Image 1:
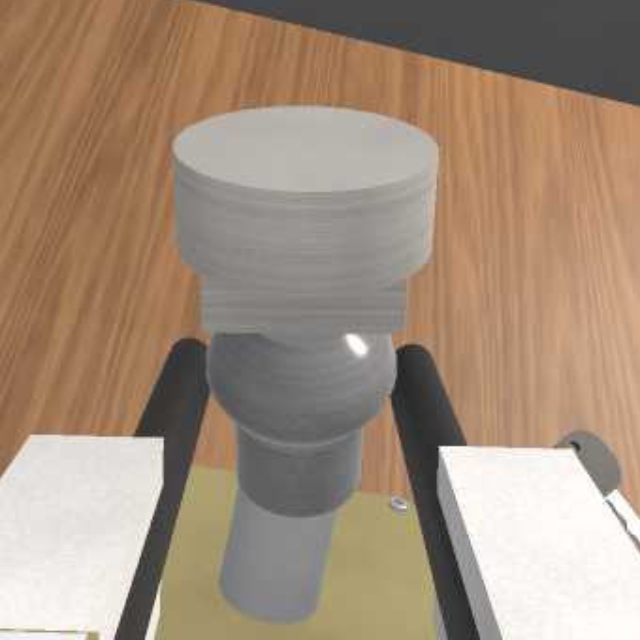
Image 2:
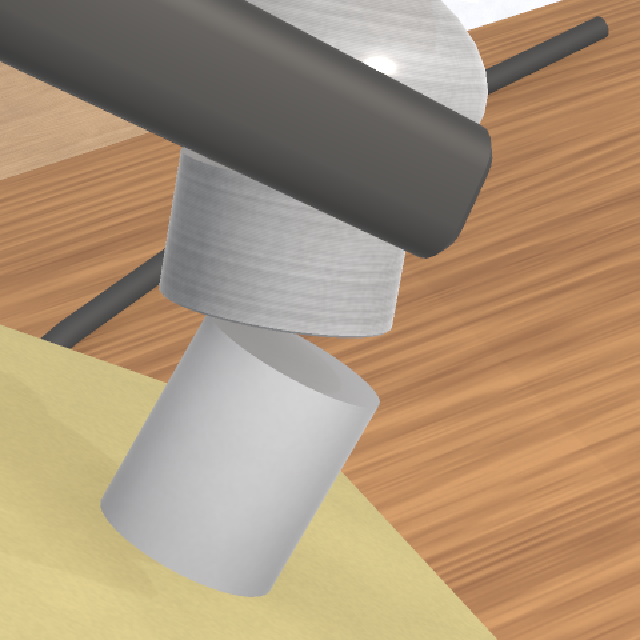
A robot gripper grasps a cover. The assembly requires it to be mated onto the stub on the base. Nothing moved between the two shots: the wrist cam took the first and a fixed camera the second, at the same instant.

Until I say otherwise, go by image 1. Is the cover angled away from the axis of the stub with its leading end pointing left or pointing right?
Right
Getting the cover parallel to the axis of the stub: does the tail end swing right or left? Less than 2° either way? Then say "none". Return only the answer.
Right
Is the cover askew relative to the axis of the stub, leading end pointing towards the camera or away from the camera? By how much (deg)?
Away, 18°
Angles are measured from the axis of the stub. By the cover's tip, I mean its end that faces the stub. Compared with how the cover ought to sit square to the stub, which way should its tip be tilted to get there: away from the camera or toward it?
Toward it
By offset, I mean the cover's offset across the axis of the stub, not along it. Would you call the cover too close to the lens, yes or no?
Yes
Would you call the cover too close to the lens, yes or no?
Yes
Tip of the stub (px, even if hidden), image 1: x=292, y=475
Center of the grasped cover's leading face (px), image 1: x=298, y=469
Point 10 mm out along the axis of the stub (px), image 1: x=301, y=431
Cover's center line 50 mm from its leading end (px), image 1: x=303, y=259
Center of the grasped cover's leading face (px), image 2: x=276, y=308
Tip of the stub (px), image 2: x=295, y=356
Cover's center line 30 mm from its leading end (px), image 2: x=321, y=44
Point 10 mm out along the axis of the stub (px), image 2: x=338, y=281
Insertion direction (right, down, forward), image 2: [-0.51, 0.85, 0.14]
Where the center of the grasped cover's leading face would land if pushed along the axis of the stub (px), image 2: x=257, y=341
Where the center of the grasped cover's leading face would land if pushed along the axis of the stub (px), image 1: x=294, y=489
